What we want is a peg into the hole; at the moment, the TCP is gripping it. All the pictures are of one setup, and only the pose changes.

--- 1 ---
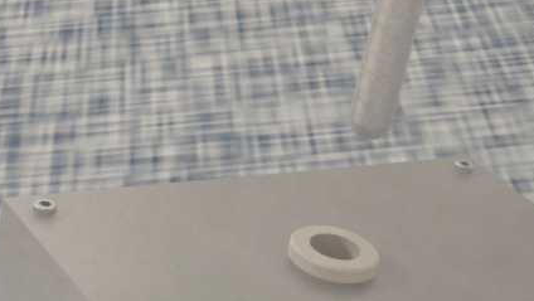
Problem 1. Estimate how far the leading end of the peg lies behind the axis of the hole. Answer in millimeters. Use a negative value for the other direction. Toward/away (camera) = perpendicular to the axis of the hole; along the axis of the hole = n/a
2
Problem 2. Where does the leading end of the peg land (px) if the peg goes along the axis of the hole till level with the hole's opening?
(338, 243)
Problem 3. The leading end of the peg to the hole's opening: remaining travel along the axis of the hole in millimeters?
21 mm

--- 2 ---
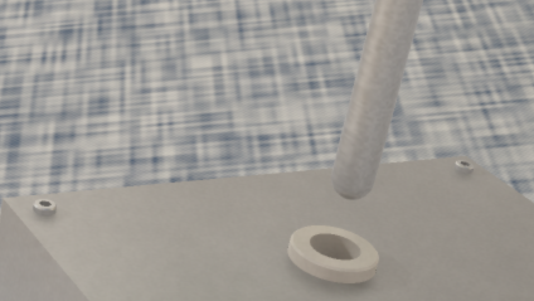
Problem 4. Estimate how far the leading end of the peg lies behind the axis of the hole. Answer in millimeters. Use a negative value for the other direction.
0
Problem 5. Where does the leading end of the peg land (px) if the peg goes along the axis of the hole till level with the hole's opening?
(335, 246)
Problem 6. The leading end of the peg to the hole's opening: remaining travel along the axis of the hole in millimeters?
10 mm

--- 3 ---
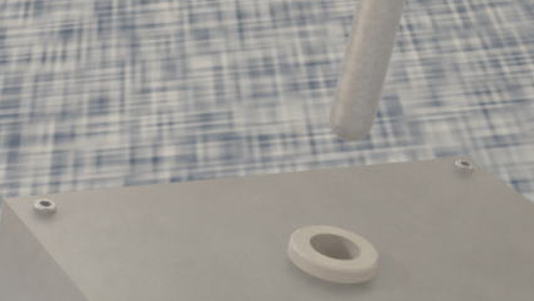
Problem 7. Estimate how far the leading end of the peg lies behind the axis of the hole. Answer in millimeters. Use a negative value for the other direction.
-2
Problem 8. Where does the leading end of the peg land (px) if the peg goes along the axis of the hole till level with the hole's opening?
(318, 248)
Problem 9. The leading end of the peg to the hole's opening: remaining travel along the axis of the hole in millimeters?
22 mm

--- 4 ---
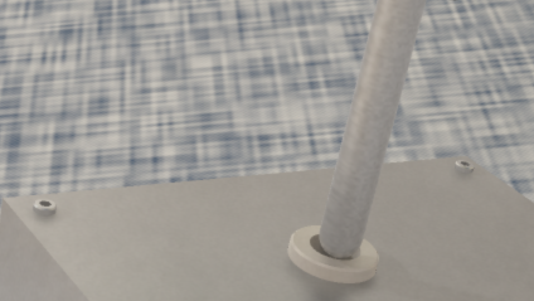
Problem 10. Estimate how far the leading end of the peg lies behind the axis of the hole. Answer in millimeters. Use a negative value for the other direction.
-4
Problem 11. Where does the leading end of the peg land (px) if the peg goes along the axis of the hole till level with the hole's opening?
(335, 257)
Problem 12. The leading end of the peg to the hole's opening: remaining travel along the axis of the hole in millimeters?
1 mm

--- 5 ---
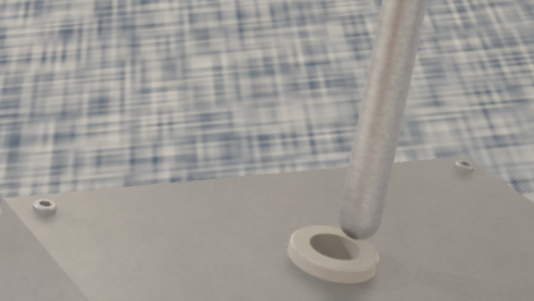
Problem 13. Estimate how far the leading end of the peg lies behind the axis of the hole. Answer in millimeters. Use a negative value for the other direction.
1
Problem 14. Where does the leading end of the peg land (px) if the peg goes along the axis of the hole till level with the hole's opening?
(352, 249)
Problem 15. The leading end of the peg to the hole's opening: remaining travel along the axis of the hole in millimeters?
2 mm
